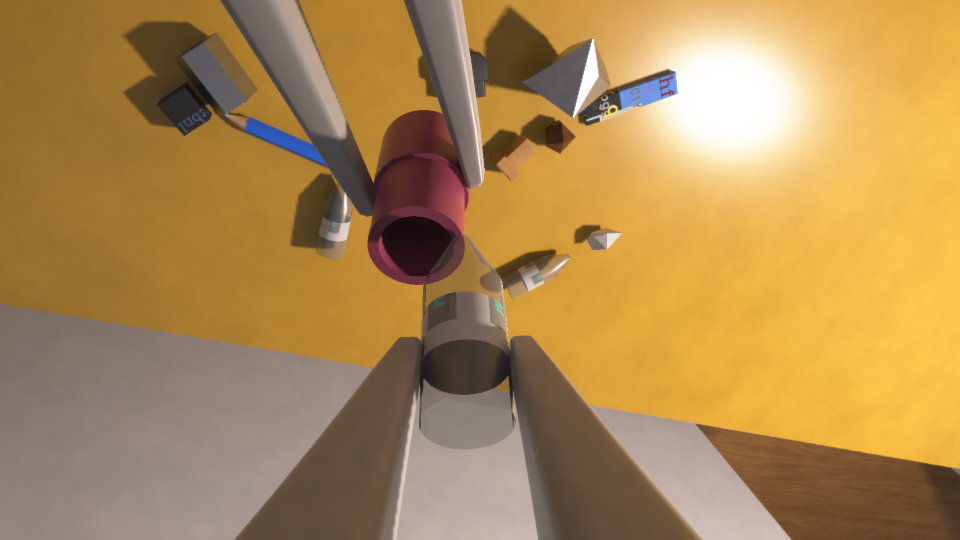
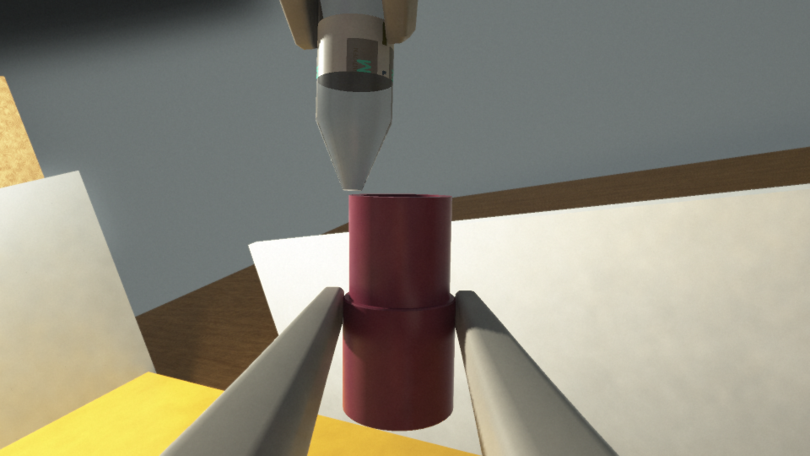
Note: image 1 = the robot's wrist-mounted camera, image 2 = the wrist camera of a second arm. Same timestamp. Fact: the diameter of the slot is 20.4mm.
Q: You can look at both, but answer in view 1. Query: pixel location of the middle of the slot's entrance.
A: [416, 247]
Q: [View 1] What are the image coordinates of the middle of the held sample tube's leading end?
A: [461, 241]
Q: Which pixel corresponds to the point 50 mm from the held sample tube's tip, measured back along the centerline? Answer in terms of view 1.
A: [466, 398]
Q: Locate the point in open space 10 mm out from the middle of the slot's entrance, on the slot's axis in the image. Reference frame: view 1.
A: [414, 270]
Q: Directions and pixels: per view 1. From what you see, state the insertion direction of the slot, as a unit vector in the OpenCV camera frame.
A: [-0.01, -0.61, 0.79]
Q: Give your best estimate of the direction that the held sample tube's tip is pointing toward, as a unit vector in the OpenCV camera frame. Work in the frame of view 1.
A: [-0.03, -0.69, 0.72]
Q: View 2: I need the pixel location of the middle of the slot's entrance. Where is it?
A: [400, 195]
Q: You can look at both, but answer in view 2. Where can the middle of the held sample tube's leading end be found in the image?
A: [352, 190]
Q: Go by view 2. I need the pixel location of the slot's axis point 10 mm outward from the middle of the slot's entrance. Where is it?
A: [401, 156]
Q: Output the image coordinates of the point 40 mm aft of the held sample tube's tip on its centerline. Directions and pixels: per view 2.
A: [356, 36]
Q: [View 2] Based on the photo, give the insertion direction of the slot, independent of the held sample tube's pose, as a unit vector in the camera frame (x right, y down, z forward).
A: [-0.01, 1.00, 0.09]
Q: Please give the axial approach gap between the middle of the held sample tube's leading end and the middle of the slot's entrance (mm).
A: 1 mm
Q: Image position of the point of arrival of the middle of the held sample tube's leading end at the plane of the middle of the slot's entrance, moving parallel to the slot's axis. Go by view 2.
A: [352, 194]
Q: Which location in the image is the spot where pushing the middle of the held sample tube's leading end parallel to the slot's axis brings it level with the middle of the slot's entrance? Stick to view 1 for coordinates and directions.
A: [461, 239]
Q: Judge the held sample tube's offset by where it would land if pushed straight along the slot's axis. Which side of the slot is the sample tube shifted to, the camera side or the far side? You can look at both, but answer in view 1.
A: The camera side, 4 mm.
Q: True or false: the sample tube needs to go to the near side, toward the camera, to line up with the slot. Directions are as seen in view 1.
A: False
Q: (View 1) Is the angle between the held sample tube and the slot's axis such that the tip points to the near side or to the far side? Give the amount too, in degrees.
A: near side, 6°
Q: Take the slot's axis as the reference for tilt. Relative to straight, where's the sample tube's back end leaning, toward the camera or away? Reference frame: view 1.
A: It's leaning away from the camera.
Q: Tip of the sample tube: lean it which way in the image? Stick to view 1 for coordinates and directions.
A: Right
